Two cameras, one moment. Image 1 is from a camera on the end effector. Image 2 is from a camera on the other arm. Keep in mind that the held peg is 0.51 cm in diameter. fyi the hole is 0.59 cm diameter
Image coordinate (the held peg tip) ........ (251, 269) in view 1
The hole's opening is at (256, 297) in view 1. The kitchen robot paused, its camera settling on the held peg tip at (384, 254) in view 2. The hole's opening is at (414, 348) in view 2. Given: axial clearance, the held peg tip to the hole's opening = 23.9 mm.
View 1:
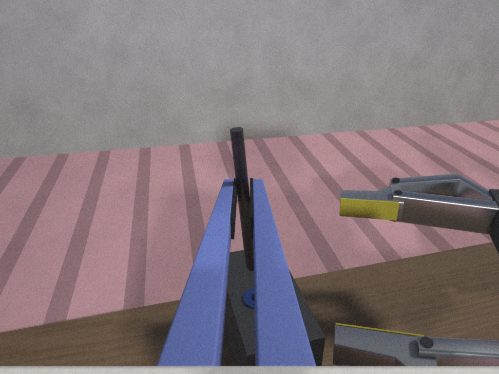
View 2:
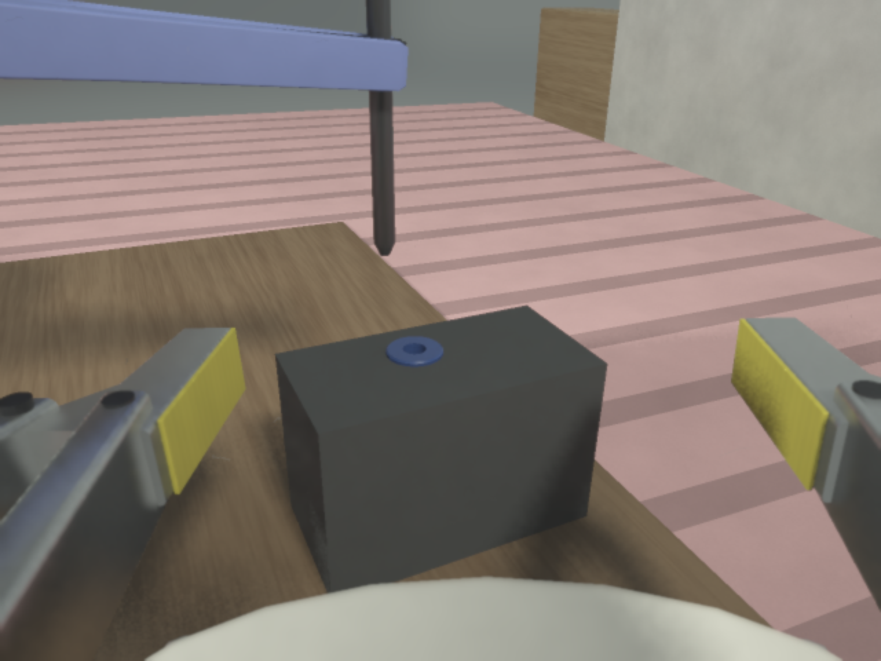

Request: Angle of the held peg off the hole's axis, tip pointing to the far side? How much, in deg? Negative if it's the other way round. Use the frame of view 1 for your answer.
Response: 0

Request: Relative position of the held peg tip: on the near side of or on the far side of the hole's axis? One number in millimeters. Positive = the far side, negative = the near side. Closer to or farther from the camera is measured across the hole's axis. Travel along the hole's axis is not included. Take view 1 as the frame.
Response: -7

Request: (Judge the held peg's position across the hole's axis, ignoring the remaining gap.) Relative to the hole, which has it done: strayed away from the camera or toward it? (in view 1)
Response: toward

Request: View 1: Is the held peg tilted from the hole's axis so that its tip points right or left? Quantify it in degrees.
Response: 5° right
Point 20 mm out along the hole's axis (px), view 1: (256, 267)
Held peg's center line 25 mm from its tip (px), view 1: (246, 225)
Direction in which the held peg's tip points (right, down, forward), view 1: [0.09, 0.87, 0.48]
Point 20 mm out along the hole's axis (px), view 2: (414, 273)
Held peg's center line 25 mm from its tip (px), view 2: (382, 144)
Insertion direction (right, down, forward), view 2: [-0.02, 0.89, 0.45]
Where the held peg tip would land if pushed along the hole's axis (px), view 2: (387, 345)
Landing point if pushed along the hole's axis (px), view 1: (251, 306)

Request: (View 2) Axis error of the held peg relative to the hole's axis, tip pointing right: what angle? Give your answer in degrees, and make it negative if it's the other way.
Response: 0

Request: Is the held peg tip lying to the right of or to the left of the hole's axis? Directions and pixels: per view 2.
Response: Left

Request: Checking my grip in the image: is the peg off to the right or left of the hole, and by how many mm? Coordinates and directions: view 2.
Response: Left, 7 mm
